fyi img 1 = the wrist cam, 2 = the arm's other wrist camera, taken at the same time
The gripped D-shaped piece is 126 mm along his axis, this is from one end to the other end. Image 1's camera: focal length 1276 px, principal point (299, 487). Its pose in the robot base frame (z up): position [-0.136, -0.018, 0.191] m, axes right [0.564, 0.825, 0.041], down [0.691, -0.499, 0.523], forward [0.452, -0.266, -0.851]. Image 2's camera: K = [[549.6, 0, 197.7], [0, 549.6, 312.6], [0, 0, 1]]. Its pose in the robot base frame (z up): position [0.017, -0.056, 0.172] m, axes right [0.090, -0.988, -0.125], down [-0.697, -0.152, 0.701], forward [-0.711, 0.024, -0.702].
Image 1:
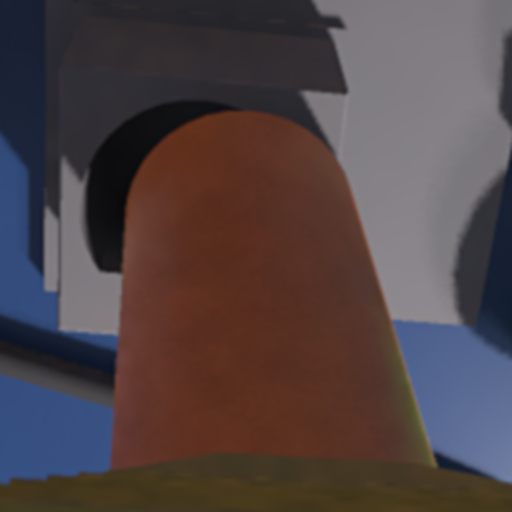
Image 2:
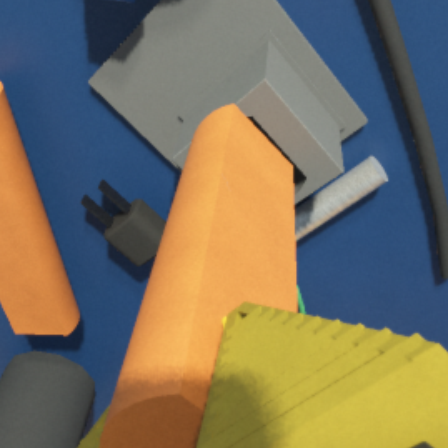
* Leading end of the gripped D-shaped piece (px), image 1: (241, 224)
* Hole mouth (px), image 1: (196, 217)
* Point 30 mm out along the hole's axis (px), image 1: (190, 290)
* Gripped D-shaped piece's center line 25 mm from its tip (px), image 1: (250, 295)
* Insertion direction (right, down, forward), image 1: [-0.04, -0.52, 0.85]
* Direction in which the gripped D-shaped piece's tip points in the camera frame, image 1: [-0.08, -0.58, 0.81]
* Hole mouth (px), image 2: (256, 165)
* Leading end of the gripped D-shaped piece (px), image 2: (242, 155)
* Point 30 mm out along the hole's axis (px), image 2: (251, 214)
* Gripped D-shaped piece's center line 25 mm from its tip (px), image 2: (237, 190)
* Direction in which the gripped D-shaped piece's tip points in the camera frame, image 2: [0.12, -0.64, 0.76]
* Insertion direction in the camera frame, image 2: [0.12, -0.70, 0.70]
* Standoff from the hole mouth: 2.4 mm
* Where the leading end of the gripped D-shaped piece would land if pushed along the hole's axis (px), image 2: (242, 152)
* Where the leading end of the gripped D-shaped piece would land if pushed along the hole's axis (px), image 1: (241, 218)

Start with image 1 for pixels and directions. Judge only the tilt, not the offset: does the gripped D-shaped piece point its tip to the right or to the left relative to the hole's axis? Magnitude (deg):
3 degrees left

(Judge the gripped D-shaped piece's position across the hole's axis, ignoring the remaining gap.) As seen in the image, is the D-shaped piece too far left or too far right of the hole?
Too far right

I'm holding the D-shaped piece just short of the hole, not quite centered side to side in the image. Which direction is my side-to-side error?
Rightward.

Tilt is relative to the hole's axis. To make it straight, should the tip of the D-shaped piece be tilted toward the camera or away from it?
The tip should be tilted 4° away from the camera.

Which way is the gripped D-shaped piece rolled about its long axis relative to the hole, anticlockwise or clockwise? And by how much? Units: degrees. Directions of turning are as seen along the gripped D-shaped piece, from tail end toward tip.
2 degrees anticlockwise

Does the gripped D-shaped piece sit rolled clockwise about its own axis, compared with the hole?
No
